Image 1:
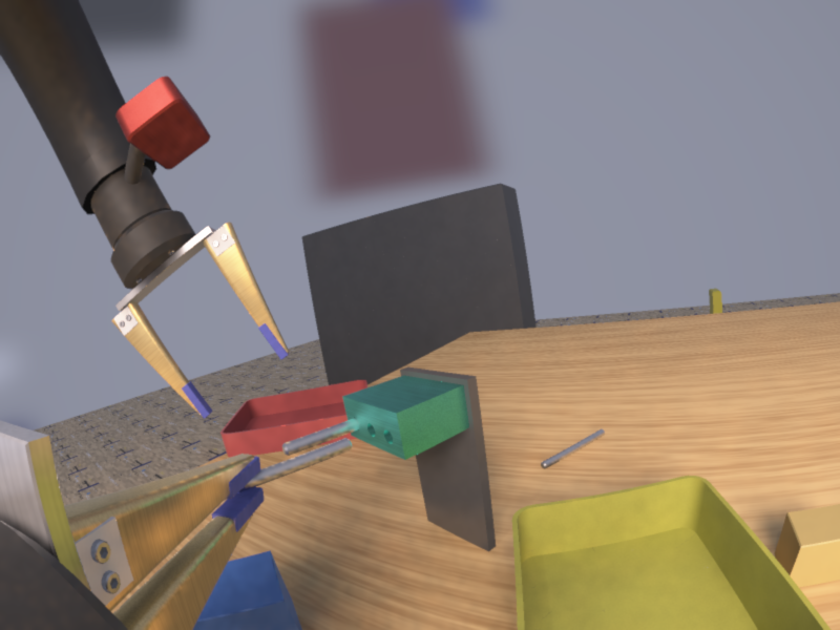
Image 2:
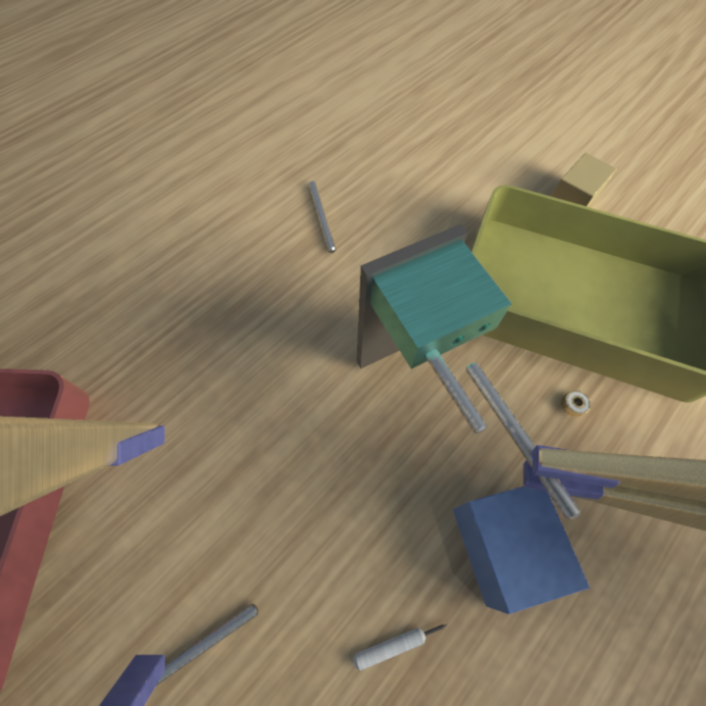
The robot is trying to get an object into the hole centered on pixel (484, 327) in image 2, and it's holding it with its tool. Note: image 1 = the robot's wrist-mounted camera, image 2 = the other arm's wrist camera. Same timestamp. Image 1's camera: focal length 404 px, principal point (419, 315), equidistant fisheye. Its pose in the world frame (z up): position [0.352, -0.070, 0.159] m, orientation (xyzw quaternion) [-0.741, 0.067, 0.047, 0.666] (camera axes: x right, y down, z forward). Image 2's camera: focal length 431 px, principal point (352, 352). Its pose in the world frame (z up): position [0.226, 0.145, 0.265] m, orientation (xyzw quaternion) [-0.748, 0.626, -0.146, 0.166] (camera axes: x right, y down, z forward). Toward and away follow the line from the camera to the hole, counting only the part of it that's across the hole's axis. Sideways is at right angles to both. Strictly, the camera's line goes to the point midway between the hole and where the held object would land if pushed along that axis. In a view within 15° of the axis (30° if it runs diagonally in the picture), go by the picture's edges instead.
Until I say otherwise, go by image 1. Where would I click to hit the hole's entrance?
(388, 436)

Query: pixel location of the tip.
(349, 443)

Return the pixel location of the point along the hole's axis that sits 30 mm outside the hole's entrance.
(330, 461)

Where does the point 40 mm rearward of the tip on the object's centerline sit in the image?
(271, 473)

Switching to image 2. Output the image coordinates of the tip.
(470, 365)

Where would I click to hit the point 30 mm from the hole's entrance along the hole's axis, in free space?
(523, 381)

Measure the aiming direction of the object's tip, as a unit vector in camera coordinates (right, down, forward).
[-0.46, -0.80, 0.38]

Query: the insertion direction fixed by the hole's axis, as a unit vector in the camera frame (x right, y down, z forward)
[-0.46, -0.80, 0.38]

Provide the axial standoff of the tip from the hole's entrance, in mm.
12 mm

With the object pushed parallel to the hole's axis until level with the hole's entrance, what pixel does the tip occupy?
(455, 343)

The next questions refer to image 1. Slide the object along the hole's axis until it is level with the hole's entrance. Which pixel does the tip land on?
(371, 434)
